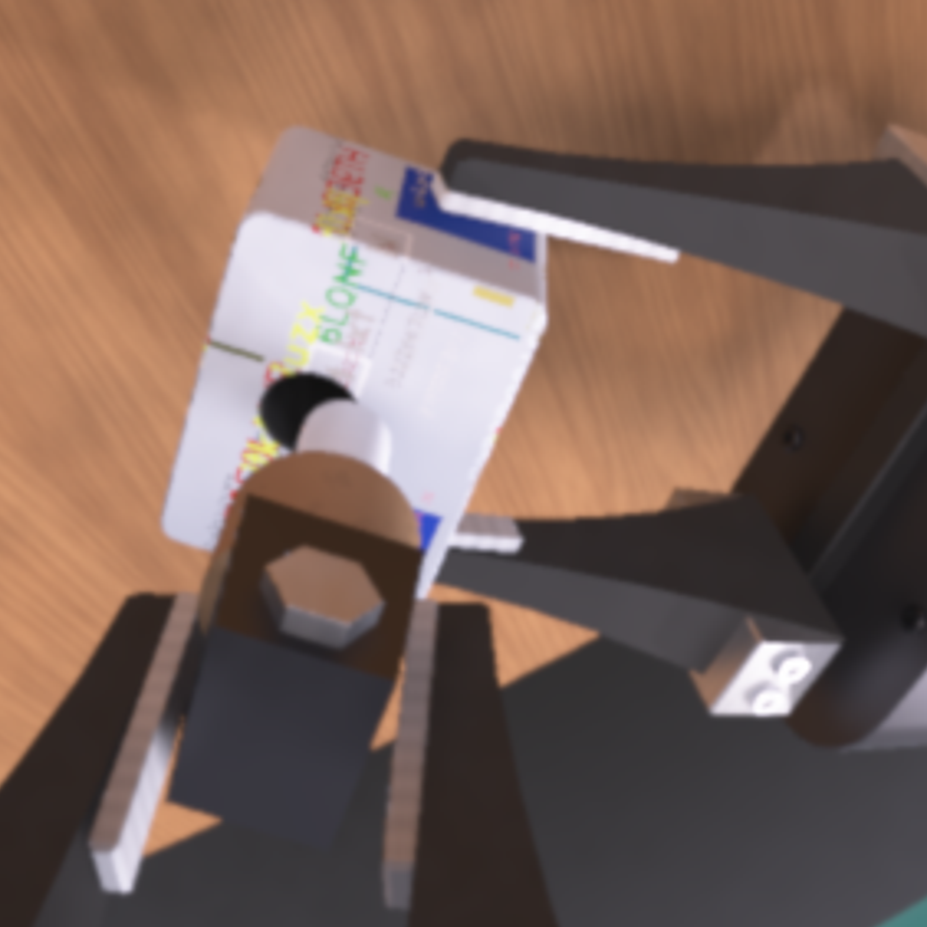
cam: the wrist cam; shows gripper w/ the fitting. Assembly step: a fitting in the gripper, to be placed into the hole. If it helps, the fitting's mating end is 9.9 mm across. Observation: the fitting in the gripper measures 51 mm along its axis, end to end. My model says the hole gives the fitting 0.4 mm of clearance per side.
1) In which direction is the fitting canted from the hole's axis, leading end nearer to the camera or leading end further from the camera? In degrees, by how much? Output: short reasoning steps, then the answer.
If it were straight, the fitting would be seen about 37° from end-on
It's seen about 30° from end-on
Its rear end leans 37 - 30 = 7° nearer to the camera, so its leading end points further from the camera
Answer: further, 7°
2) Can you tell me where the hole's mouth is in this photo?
(309, 415)
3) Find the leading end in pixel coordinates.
(346, 438)
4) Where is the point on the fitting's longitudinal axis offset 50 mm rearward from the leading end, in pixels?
(275, 742)
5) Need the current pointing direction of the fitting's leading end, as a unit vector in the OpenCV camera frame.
[-0.02, -0.40, 0.92]
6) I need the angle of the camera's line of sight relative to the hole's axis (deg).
36°
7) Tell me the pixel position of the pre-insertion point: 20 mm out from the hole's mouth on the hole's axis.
(281, 529)
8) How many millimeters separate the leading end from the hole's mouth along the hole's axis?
2.9 mm
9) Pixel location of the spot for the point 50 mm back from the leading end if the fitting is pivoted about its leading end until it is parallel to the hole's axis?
(276, 795)
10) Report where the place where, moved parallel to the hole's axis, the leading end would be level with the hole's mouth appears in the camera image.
(349, 423)
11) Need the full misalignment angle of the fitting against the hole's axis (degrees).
7°
